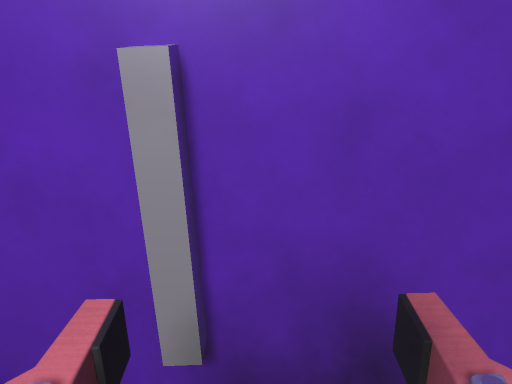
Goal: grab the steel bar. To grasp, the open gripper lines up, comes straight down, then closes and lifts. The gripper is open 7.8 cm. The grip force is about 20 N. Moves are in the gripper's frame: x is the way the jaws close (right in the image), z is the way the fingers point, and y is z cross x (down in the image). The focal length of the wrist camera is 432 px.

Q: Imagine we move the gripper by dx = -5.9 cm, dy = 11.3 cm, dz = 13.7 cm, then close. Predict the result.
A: It swings in the fingers, since they grip too far from its center of mass.

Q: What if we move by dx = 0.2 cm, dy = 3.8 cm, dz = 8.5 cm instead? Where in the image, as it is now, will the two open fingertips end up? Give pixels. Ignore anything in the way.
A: (187, 280) and (341, 277)
